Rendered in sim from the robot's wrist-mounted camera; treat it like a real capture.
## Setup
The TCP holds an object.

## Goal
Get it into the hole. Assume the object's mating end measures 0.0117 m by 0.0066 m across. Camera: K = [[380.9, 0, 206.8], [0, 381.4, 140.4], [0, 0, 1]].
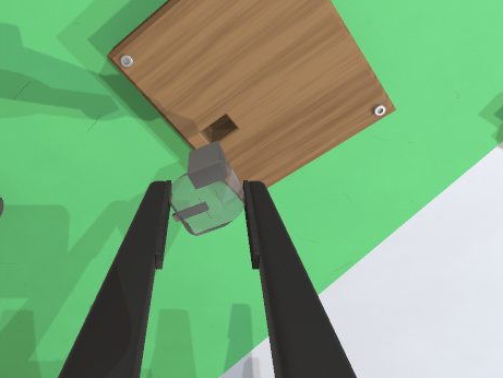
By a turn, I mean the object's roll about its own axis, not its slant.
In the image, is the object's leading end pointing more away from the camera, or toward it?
away
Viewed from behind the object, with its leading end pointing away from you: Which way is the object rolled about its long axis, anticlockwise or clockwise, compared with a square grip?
anticlockwise
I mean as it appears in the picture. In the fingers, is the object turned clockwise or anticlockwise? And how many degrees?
anticlockwise, 25.0 degrees
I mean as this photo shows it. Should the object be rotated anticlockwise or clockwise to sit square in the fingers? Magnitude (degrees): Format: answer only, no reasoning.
clockwise, 25.0 degrees
